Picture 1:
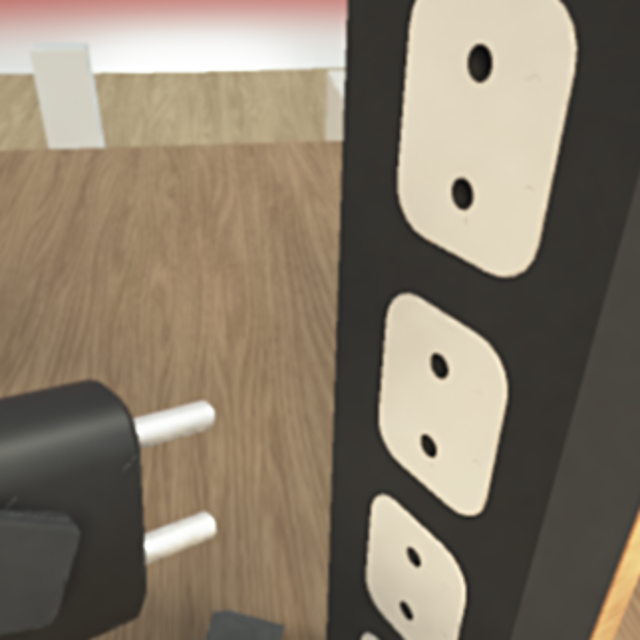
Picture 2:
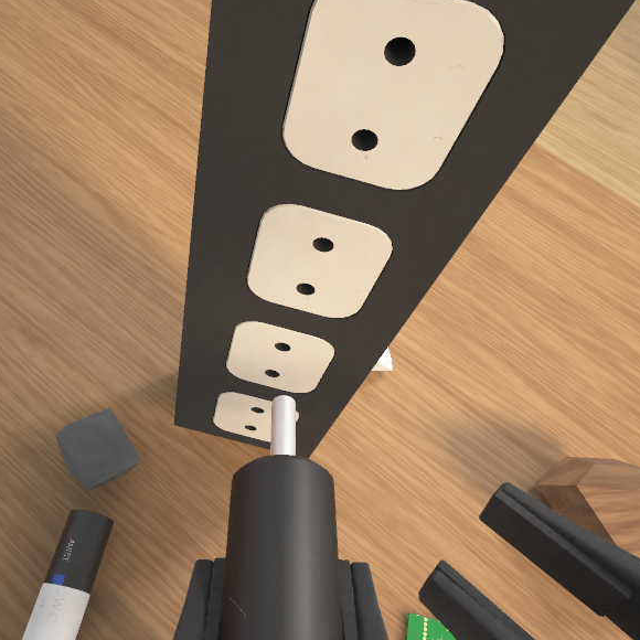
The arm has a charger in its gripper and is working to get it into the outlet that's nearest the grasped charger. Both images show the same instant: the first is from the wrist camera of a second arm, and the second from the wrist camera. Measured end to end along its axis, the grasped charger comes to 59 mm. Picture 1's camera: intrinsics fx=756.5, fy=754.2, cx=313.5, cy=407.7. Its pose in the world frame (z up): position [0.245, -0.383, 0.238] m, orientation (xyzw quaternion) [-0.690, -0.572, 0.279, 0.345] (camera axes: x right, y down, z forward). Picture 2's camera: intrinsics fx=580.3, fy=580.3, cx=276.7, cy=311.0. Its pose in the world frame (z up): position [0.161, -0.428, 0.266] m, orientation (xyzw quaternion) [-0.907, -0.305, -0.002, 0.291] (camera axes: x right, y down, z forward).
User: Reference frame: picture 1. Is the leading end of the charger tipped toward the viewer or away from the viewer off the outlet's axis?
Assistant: Away
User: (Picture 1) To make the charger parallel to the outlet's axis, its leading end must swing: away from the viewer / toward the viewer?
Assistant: Toward
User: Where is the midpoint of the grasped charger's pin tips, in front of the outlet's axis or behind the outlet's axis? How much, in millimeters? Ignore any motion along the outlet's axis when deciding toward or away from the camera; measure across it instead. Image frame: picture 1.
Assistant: In front, 4.7 mm
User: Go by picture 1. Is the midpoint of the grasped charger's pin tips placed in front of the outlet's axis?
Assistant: Yes
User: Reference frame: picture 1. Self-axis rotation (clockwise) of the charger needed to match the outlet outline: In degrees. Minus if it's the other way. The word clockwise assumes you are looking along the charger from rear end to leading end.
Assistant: 11.8
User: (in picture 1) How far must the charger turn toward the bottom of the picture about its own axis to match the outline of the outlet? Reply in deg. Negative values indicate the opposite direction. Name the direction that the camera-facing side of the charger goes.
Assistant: 11.8
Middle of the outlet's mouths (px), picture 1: x=433, y=407
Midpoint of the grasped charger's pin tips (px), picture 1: x=208, y=470
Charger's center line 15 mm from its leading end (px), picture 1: x=123, y=499
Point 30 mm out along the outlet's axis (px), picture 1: x=300, y=465
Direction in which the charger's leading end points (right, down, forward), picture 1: [0.73, -0.22, 0.65]
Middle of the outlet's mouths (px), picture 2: x=313, y=268
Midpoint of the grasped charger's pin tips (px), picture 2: x=283, y=429
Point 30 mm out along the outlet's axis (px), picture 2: x=293, y=371
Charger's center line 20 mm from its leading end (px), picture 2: x=282, y=527
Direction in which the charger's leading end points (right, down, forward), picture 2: [0.02, -0.71, 0.71]
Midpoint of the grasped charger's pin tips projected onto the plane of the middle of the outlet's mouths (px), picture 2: x=319, y=251
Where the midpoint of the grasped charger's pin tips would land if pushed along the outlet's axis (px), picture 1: x=436, y=377
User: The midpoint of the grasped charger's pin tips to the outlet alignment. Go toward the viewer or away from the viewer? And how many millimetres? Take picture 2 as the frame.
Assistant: Away, 6.9 mm
